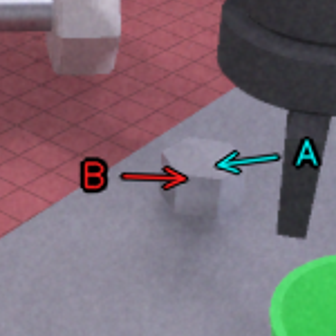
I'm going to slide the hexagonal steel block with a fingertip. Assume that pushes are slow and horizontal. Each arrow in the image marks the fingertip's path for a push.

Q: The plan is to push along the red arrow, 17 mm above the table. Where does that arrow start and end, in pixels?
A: From (123, 176) to (183, 178)

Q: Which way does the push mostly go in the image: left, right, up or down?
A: right

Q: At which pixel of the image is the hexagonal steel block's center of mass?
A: (202, 177)

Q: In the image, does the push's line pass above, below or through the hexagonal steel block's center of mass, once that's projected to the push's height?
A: Below it

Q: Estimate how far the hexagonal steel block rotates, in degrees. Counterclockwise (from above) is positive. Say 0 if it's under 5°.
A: 19
